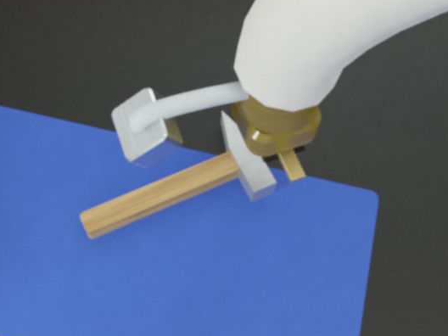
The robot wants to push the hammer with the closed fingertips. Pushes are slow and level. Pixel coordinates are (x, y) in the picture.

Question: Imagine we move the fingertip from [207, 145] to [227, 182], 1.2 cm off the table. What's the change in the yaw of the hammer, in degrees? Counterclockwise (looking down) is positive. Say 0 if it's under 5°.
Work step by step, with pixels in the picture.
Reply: In the picture, it goes mostly down.
The center of mass is at [237, 164].
The push's line passes left of the center of mass.
Pushing down, left of the center of mass, turns it counterclockwise.
Answer: 35
